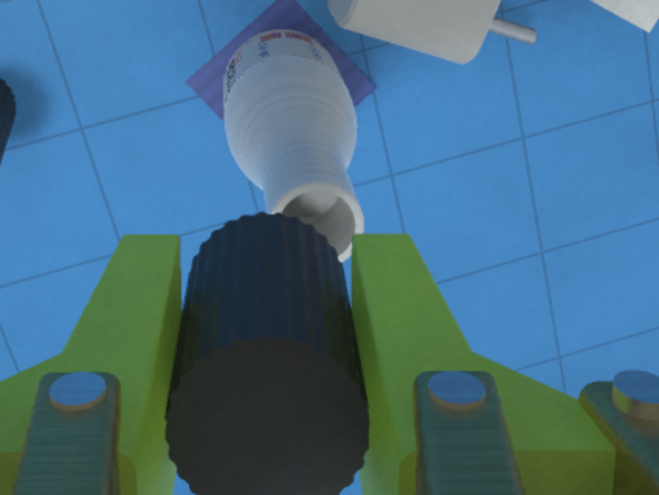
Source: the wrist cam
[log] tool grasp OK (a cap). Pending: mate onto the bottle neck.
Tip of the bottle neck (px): (316, 227)
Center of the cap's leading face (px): (266, 286)
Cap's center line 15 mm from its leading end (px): (267, 349)
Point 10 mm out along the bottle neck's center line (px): (323, 255)
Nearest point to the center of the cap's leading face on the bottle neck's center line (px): (346, 345)
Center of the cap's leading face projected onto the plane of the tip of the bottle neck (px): (254, 179)
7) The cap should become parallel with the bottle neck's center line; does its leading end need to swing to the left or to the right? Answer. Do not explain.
Left
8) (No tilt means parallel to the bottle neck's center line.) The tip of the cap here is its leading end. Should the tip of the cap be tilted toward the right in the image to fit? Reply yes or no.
no
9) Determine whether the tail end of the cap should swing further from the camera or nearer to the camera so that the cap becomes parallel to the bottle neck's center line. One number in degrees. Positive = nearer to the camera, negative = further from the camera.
-2
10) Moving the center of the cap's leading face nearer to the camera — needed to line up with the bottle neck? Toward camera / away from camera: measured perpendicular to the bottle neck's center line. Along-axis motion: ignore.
No
